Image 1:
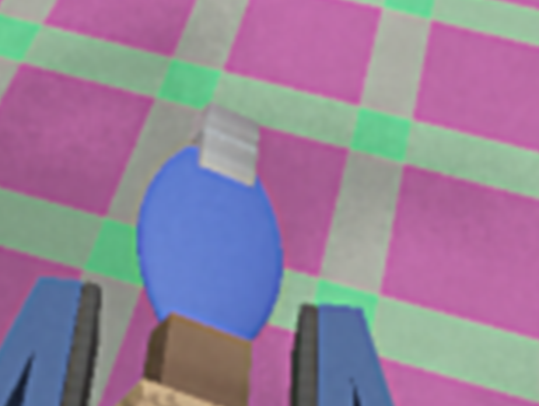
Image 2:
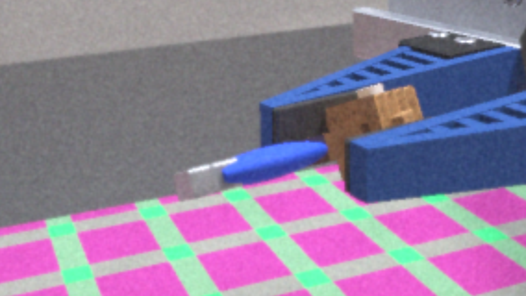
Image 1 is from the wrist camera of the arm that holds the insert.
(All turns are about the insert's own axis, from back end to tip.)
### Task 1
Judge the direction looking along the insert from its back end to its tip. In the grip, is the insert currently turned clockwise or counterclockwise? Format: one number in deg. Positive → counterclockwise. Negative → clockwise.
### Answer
-25
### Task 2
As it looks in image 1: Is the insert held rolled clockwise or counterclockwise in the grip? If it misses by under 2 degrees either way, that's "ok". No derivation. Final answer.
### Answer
Clockwise
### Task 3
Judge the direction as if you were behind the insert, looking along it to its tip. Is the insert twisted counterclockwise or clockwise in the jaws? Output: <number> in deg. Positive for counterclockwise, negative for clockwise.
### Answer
-25
